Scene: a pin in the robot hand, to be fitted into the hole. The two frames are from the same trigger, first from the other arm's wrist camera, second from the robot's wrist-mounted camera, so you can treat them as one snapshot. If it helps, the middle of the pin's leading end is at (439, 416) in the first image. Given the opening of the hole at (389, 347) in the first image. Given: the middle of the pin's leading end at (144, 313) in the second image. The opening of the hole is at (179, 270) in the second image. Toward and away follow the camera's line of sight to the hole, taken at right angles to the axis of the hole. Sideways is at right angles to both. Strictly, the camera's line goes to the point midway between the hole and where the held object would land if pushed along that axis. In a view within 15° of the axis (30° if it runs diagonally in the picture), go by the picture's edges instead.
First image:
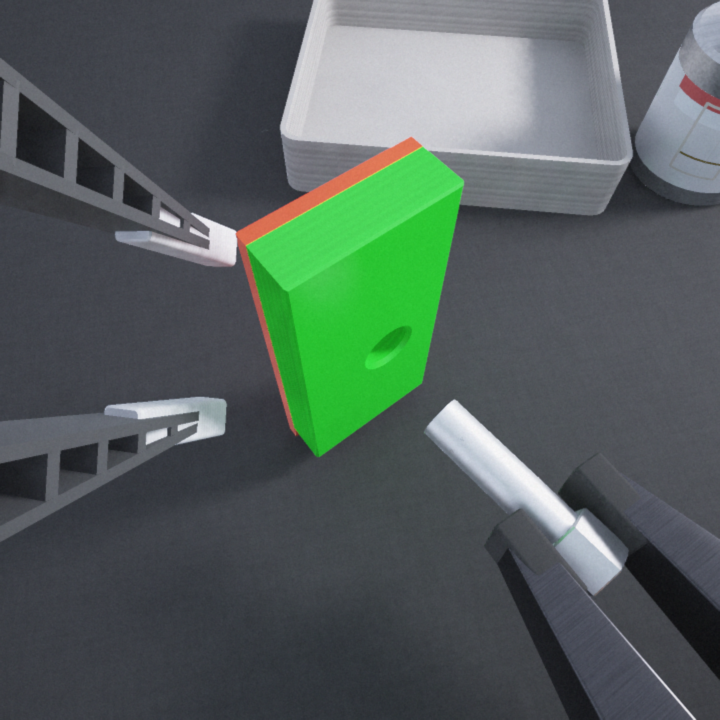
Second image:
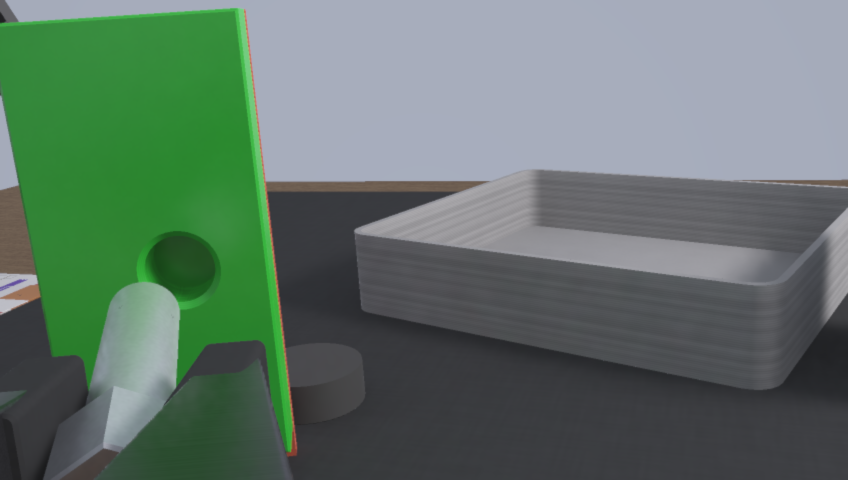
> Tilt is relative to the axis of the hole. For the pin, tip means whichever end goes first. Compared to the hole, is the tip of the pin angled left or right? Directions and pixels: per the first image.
Left.

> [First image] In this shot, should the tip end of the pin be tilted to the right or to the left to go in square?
It should be tilted to the right.

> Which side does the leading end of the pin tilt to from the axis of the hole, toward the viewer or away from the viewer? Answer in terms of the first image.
toward

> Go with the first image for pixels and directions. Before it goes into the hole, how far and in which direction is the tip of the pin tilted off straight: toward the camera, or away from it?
8° toward the camera
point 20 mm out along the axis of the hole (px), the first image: (431, 394)
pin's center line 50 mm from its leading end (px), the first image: (575, 546)
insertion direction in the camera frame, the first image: [-0.61, -0.69, 0.38]
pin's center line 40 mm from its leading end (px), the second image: (128, 424)
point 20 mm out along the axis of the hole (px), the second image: (163, 298)
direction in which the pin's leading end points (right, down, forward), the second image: [-0.25, -0.33, 0.91]
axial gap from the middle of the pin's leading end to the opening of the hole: 26.4 mm
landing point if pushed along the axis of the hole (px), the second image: (167, 274)
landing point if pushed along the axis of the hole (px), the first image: (382, 353)
